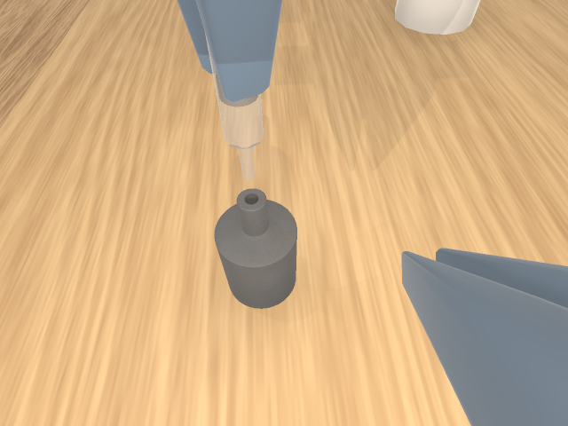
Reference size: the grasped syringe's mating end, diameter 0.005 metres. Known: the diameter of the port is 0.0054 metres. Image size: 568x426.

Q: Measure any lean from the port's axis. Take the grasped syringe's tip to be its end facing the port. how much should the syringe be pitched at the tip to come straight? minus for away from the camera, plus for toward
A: +2°
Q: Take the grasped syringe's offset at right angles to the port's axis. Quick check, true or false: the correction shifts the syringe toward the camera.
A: True
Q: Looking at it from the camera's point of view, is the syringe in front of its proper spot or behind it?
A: behind
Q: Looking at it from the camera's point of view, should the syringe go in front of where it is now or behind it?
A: front
